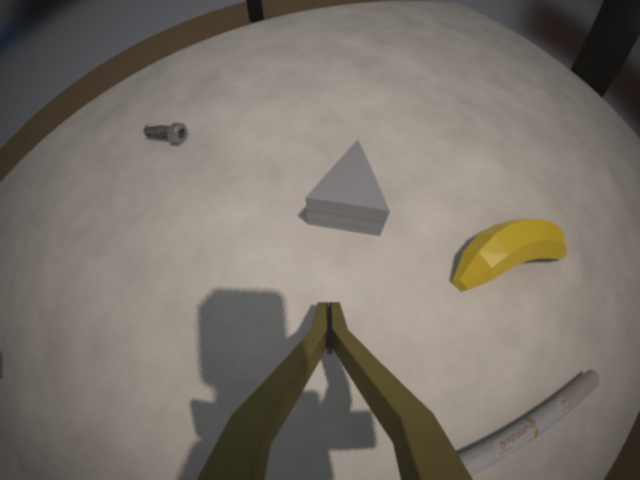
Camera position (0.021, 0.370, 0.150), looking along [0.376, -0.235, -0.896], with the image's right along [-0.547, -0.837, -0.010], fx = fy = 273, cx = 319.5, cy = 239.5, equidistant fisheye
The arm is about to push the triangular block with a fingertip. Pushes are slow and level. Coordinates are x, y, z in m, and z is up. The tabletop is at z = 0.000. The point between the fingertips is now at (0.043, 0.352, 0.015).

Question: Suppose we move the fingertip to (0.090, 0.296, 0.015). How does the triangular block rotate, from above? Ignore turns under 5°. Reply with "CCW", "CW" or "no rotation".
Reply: CCW
